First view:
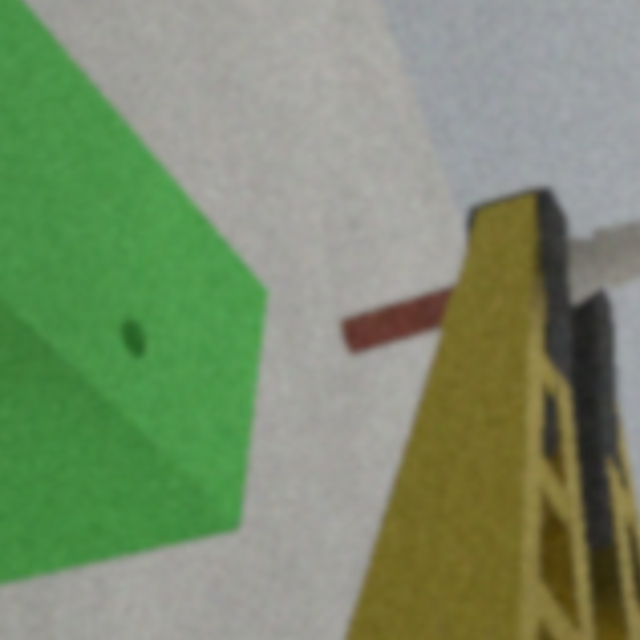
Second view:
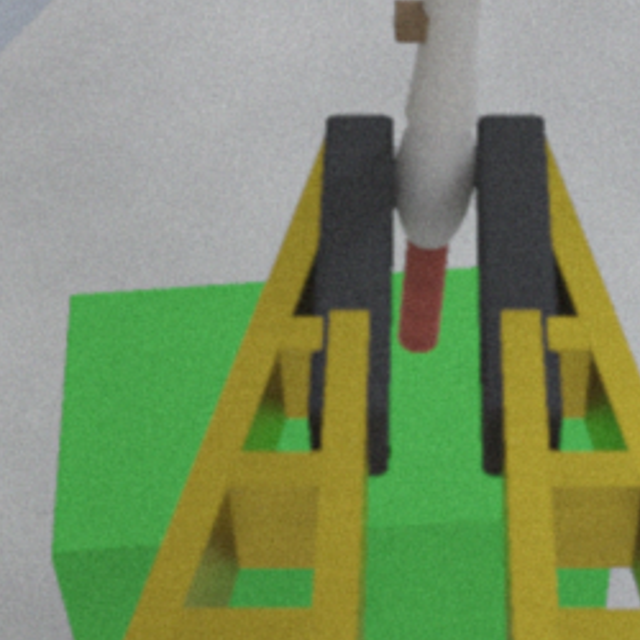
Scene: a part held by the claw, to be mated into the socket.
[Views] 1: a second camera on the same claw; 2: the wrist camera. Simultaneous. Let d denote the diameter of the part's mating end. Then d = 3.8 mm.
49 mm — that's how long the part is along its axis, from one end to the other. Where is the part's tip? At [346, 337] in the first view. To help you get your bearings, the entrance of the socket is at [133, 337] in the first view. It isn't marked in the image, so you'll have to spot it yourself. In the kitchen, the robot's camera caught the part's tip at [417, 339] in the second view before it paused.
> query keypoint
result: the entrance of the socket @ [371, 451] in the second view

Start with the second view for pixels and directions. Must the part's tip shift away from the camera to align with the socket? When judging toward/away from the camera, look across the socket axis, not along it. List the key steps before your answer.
The second view: tip at [417, 339], socket at [371, 451]
The first view: tip at [346, 337], socket at [133, 337]
Let g be the gap along the axis, d the offset away from the second view's camera, and s the offset to the right in the second view
s ≈ 4.8 mm
In the second view it looks 9.8 mm out along the axis: 0.57 g + 0.82 d - 0.02 s = 9.8
In the first view it looks 19.2 mm out along the axis: 0.86 g + 0.36 d + 0.35 s = 19.2
Solving: g = 21.6 mm, d = -3.0 mm
Answer: yes

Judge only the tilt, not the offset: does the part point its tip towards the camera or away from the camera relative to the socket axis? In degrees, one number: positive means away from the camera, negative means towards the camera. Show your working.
If it were straight, the part would be seen about 38° from end-on
It's seen about 46° from end-on
Its back end leans 46 - 38 = 8° away from the camera, so its tip points towards the camera
Answer: -8

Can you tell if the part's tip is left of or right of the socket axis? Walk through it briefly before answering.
Tip at [417, 339], socket at [371, 451]
Gap along the axis ≈ 21.4 mm
Pushed straight in, it lands at [419, 473]
Its miss has a component of 47.6 px right
Scale that way ≈ 10.0 px/mm
Offset = 47.6 / 10.0 = 4.8 mm
Answer: right

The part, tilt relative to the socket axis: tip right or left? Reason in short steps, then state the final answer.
Tip at [417, 339]
30 mm back along its center line: [445, 72]
If it were straight, that would be at [415, 105]
The difference has a component of 32.1 px right
At about 12.46 px/mm, that's 32.1 / 12.46 = 2.6 mm
Its back end leans asin(2.6 / 30) = 5° that way, so its tip points left
Answer: left
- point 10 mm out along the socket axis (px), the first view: [222, 313]
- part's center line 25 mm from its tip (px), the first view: [593, 262]
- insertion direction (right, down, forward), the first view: [-0.93, 0.25, 0.26]
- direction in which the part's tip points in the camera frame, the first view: [-0.95, 0.29, 0.11]
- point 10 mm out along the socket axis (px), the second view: [368, 391]
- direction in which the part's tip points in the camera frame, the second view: [-0.08, 0.80, 0.59]
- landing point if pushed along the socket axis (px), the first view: [154, 387]
